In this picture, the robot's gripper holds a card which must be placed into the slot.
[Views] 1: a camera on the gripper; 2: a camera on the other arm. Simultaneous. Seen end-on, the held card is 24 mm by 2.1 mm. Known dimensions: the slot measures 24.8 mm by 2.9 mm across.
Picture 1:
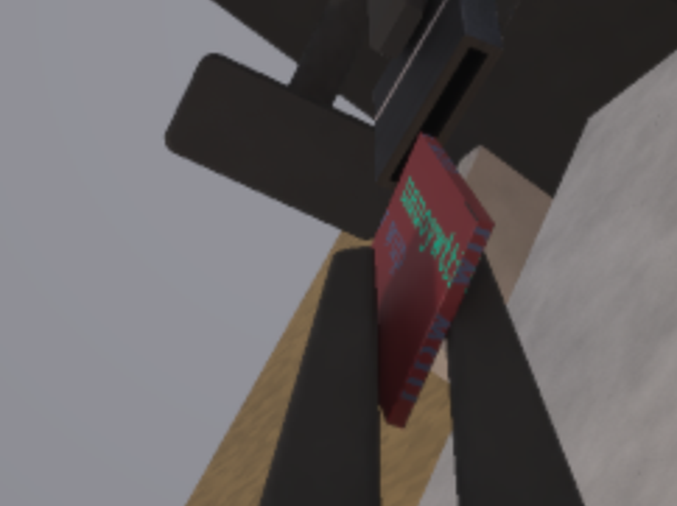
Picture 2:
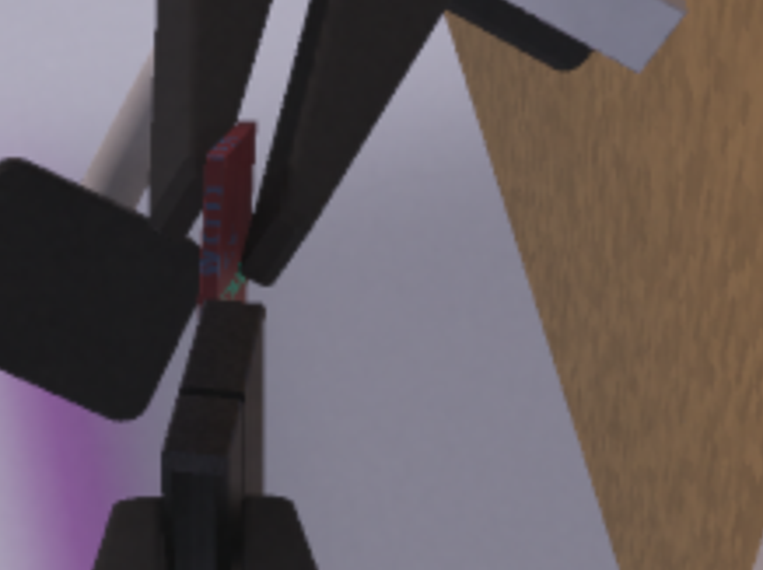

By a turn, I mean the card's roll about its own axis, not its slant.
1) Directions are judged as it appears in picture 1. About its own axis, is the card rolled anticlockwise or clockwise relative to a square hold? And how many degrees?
clockwise, 25.9°

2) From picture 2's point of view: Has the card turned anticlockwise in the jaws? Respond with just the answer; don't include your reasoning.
yes

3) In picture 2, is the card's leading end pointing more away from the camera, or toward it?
toward
